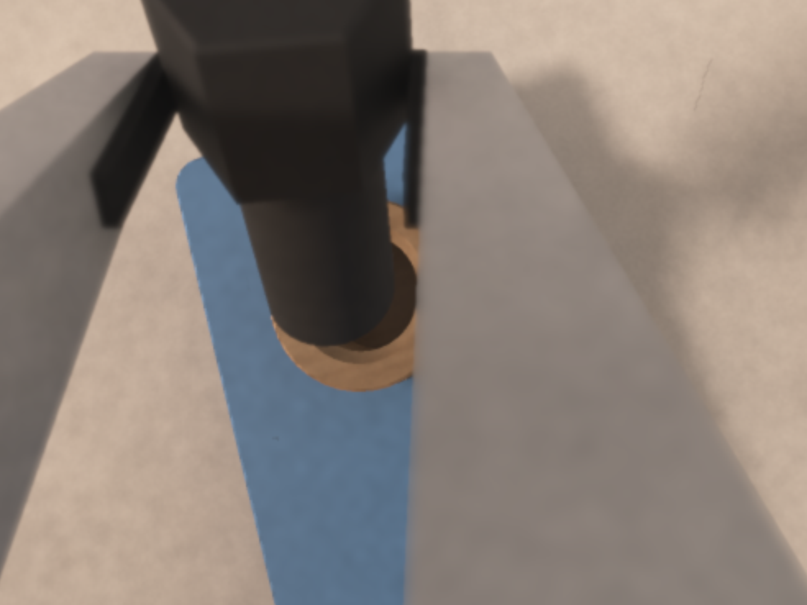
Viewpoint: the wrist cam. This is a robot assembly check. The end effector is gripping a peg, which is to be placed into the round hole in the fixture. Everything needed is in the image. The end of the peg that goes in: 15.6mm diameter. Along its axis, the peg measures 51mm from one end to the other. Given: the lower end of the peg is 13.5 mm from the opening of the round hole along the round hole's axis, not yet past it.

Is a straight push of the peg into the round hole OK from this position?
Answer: No. Swing the peg's back end 5.0 deg left and 29.5 deg toward the bottom of the picture, pivoting on its leading end. Move the peg 0.0007 m right. Then slide it straight in.
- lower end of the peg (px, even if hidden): (332, 292)
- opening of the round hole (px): (360, 291)
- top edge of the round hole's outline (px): (361, 233)
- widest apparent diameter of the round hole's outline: 119 px
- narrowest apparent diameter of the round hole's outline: 112 px
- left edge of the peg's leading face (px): (279, 290)
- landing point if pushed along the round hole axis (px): (355, 295)
